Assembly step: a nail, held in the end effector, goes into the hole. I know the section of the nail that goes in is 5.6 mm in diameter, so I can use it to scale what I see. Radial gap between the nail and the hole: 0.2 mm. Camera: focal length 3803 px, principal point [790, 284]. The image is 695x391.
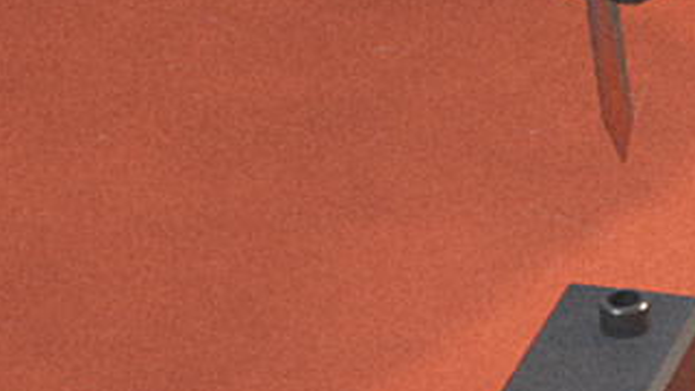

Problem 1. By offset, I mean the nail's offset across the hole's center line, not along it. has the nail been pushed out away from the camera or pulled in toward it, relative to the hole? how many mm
pulled in toward the camera, 2 mm
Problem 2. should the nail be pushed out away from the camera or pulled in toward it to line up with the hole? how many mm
pushed out away from the camera, 2 mm
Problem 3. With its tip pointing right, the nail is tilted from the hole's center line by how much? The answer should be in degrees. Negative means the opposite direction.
4
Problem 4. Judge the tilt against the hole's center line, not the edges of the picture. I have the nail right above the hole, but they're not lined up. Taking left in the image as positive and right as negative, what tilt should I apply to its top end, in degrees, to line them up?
-4°
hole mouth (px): [623, 298]
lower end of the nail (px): [623, 161]
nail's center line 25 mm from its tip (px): [605, 26]
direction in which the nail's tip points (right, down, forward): [0.10, 0.89, 0.45]
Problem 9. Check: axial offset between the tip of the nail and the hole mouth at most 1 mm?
no
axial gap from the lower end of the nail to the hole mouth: 28 mm
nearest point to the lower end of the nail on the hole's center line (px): [615, 155]
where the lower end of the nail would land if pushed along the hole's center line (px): [631, 305]
